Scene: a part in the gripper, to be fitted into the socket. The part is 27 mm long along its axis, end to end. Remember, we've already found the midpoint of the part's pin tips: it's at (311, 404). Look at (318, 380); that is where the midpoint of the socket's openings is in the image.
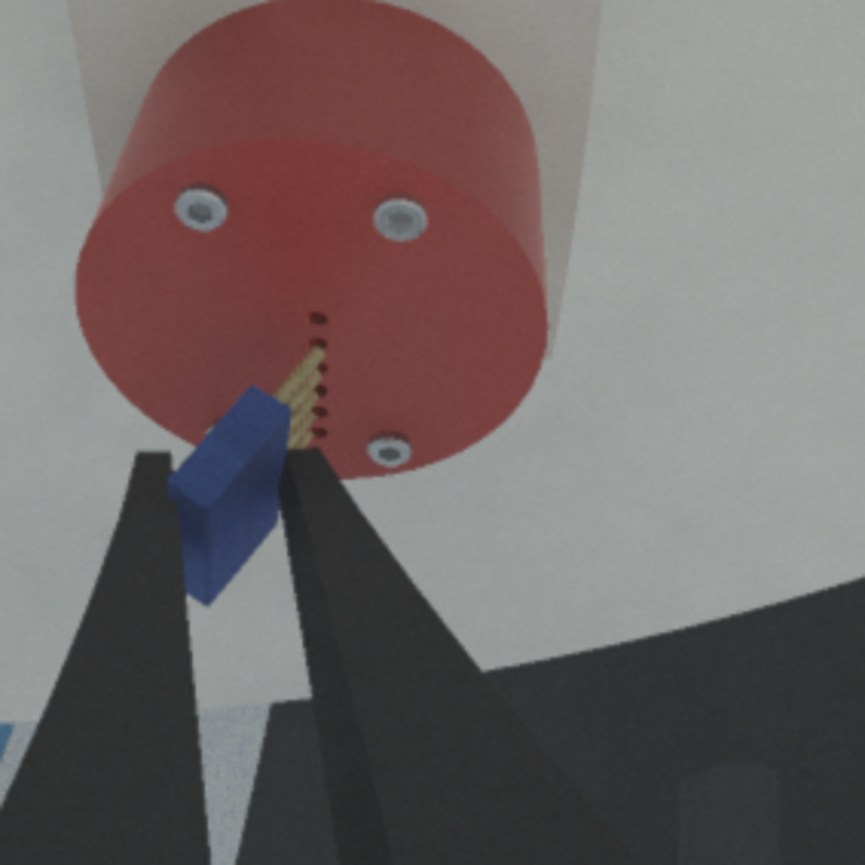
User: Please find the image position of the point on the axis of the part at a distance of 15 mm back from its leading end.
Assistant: (246, 482)
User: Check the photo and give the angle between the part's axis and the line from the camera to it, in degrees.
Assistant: 62
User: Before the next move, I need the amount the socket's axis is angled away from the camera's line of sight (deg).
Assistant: 49
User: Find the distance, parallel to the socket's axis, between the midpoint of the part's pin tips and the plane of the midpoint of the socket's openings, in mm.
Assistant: 11.2 mm
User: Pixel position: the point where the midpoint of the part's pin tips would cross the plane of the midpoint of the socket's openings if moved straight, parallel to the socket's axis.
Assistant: (321, 346)
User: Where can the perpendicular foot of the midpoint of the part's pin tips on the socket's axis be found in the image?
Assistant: (308, 438)
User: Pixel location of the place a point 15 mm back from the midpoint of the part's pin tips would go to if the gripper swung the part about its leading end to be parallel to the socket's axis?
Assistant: (295, 492)
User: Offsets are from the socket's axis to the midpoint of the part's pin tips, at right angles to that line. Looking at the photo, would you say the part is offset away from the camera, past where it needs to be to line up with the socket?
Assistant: No
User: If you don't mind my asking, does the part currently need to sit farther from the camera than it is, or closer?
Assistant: farther
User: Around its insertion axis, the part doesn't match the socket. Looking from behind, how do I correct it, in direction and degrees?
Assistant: Counter-clockwise by 8°
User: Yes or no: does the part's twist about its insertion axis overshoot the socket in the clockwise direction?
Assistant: Yes
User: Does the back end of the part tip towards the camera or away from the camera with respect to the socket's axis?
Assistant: away
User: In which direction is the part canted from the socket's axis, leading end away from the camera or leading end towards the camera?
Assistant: towards
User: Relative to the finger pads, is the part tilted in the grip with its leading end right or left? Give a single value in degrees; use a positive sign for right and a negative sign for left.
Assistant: 40
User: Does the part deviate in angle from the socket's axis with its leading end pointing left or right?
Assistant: right
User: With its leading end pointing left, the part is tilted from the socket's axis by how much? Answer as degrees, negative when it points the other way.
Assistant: -25
